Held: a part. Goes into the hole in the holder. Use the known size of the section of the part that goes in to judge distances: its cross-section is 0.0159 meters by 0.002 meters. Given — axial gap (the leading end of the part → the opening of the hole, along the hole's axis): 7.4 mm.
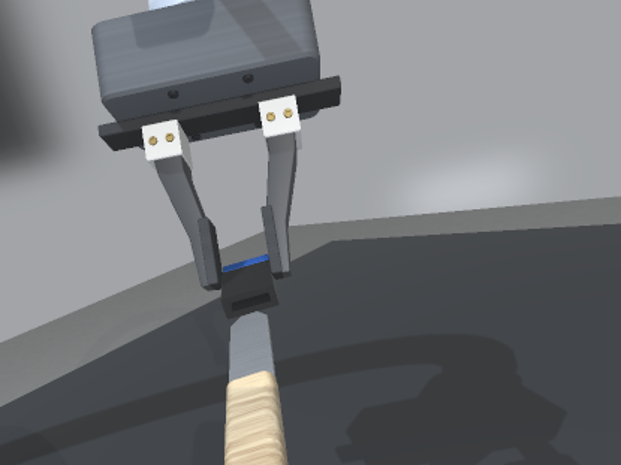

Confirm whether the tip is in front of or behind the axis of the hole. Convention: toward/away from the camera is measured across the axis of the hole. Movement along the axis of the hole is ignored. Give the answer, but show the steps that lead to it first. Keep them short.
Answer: Tip at (249, 314), hole at (250, 302)
Gap along the axis ≈ 7.4 mm
Pushed straight in, it lands at (248, 308)
Its miss has a component of 5.8 px away from the viewer
Scale that way ≈ 2.11 px/mm
Offset = 5.8 / 2.11 = 2.7 mm
Answer: behind

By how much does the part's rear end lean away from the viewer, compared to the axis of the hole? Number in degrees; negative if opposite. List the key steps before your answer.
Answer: Tip at (249, 314)
50 mm back along its center line: (251, 376)
If it were straight, that would be at (251, 374)
The difference has a component of 1.6 px away from the viewer
At about 2.54 px/mm, that's 1.6 / 2.54 = 0.6 mm
Its rear end leans asin(0.6 / 50) = 1° that way, so its tip points toward the viewer
Answer: 1

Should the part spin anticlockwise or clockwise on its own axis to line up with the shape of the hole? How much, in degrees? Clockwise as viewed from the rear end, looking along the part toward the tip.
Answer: clockwise, 3°
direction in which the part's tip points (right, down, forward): [-0.05, -0.44, 0.90]
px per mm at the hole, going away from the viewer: 2.1
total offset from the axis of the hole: 2.8 mm
